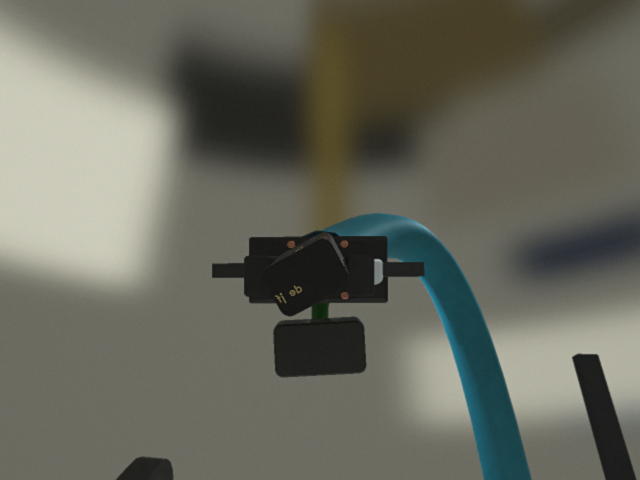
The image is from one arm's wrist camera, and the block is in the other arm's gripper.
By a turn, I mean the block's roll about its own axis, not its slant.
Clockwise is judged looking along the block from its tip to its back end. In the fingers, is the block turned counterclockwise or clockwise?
Counterclockwise
